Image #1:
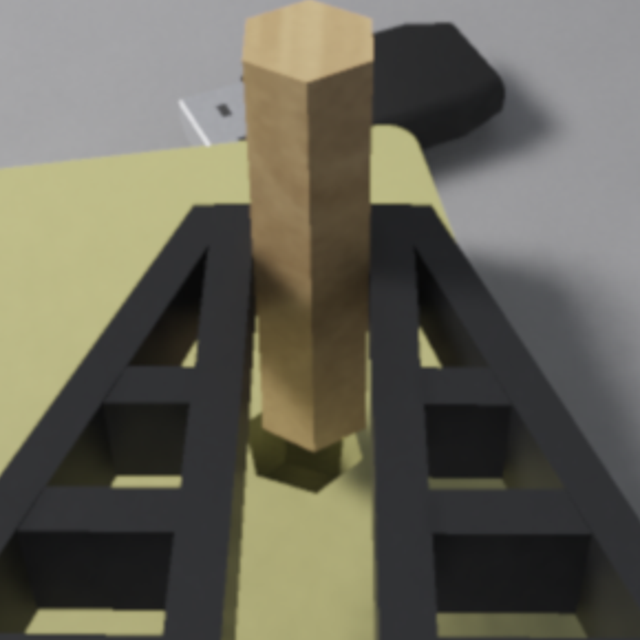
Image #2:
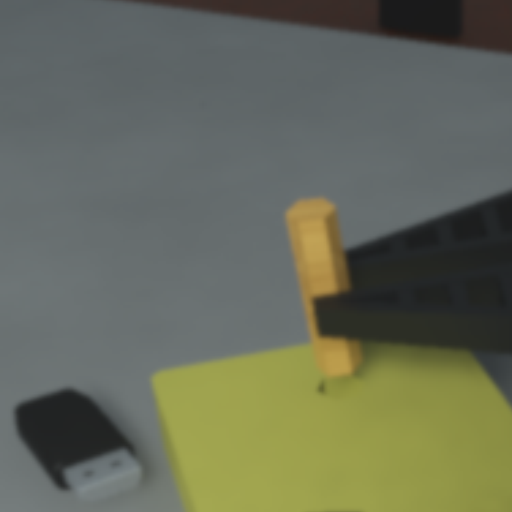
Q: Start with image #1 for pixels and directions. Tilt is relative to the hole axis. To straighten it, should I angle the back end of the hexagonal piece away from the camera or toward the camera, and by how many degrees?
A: Toward the camera, 5 degrees
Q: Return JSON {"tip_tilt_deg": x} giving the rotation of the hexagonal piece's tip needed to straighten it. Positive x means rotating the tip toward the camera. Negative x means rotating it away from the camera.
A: {"tip_tilt_deg": -5}
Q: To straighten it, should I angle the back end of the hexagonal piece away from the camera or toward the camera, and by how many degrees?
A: Toward the camera, 5 degrees
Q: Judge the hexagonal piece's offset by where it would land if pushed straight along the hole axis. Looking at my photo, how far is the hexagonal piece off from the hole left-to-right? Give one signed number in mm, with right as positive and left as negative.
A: +0.8 mm
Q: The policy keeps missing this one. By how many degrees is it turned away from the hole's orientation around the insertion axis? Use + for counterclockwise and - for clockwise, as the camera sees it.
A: -14°
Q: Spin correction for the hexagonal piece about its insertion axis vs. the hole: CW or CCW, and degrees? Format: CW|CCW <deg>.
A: CCW 14
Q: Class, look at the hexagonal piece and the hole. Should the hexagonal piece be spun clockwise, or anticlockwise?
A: anticlockwise
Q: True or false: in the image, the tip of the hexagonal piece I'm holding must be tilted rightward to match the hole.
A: False
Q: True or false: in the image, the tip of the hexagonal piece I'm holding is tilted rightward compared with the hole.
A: True
